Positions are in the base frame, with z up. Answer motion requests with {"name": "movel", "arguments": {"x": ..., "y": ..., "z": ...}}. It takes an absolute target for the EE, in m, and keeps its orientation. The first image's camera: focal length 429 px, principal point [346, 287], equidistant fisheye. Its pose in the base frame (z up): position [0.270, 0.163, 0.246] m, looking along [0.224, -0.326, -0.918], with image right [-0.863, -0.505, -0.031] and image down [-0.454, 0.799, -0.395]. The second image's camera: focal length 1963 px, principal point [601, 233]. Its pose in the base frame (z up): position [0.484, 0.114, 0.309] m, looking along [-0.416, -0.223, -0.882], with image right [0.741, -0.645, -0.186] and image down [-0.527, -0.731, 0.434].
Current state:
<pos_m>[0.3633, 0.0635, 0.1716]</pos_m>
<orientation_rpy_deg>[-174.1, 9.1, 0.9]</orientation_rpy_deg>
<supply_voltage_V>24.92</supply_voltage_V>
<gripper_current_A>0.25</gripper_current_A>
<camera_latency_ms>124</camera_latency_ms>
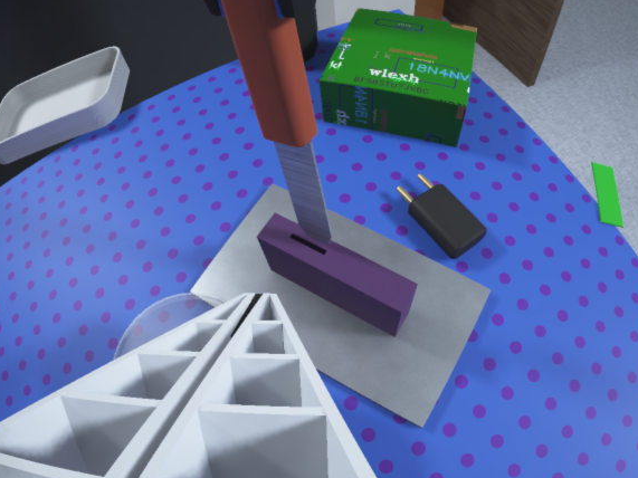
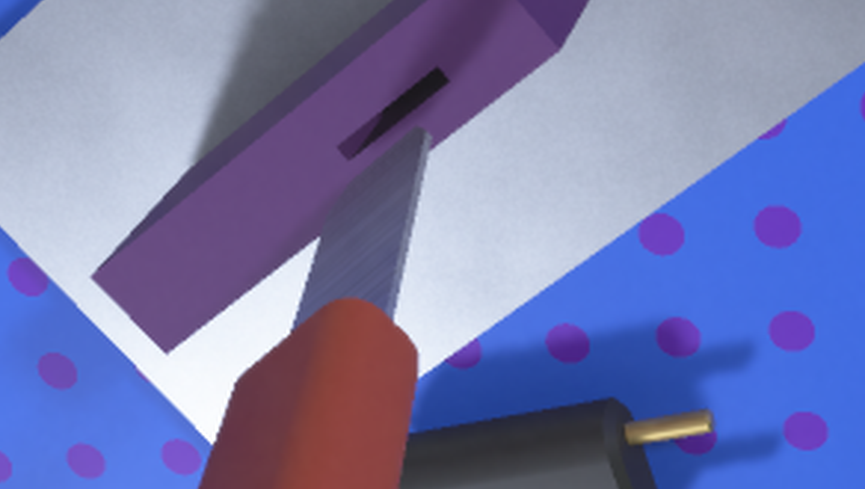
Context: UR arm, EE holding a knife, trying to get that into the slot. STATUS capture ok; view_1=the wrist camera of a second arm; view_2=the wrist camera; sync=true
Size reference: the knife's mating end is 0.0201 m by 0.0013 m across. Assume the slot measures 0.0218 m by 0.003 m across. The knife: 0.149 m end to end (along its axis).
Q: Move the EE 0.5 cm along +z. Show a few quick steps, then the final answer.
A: Now at [0.3633, 0.0635, 0.1716]
Move by [0.0000, 0.0000, 0.0050]
x: 0.3633 + 0.0000 = 0.3633
y: 0.0635 + 0.0000 = 0.0635
z: 0.1716 + 0.0050 = 0.1766
=> {"name": "movel", "arguments": {"x": 0.3633, "y": 0.0635, "z": 0.1766}}
